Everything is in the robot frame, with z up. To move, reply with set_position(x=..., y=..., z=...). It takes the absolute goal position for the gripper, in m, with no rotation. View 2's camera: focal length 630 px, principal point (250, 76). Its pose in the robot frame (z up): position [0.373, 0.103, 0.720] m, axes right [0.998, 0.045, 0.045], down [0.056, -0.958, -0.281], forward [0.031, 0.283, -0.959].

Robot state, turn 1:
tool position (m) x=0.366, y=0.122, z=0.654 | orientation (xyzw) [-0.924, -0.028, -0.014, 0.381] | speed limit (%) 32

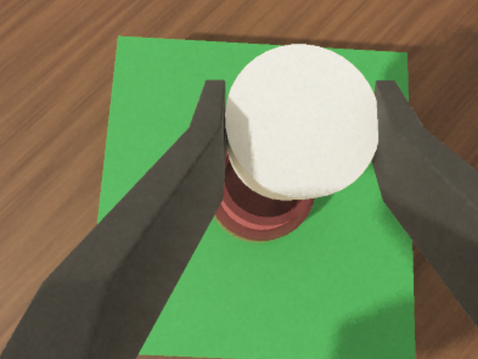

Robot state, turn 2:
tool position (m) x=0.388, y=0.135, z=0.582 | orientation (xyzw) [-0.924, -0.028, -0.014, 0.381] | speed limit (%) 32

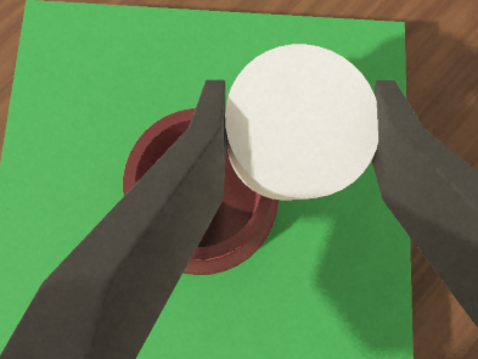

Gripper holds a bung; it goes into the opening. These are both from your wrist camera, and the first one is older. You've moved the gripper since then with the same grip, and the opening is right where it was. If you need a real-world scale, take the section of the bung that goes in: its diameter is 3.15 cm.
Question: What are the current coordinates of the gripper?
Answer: x=0.388, y=0.135, z=0.582
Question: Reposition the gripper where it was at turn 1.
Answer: set_position(x=0.366, y=0.122, z=0.654)
